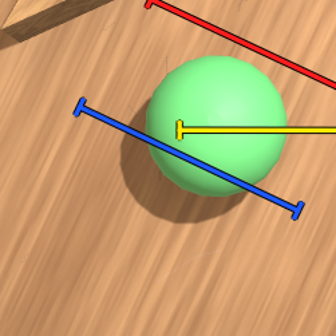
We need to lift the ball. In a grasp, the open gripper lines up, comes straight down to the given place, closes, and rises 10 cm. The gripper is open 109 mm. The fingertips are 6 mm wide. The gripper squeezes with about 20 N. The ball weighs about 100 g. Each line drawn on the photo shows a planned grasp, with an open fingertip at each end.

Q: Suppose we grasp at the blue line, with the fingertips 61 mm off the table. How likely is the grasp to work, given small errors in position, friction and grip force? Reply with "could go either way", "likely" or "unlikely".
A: unlikely
